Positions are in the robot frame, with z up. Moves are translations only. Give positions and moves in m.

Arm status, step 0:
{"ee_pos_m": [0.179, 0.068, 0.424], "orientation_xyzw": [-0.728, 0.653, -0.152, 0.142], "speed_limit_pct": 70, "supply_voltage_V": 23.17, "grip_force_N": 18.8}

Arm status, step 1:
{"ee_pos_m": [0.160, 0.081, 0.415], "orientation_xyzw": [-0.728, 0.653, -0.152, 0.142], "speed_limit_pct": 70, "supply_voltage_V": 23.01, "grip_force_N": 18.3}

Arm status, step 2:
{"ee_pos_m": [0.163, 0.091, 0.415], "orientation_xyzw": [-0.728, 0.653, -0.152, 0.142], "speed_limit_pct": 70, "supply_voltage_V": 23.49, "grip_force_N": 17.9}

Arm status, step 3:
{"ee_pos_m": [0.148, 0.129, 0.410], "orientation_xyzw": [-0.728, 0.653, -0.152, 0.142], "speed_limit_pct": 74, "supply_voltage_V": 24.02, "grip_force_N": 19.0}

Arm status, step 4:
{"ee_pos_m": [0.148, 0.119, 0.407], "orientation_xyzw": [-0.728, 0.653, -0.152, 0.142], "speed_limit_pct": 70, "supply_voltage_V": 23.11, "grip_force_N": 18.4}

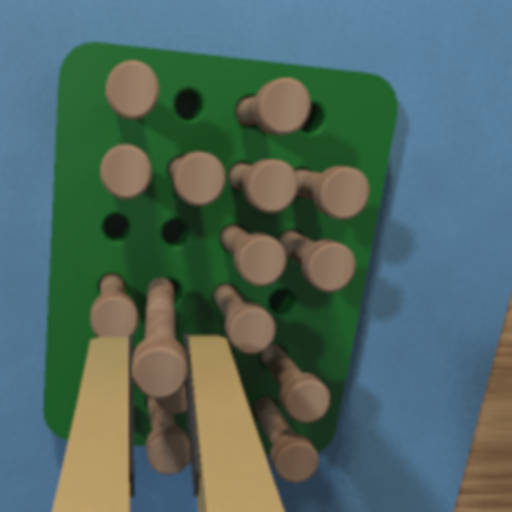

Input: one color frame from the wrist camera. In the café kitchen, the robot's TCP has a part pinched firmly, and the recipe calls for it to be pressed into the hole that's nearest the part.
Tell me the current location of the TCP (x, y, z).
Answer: [0.148, 0.119, 0.407]
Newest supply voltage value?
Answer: 23.11 V
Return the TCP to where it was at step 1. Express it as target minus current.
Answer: [0.012, -0.038, 0.008]
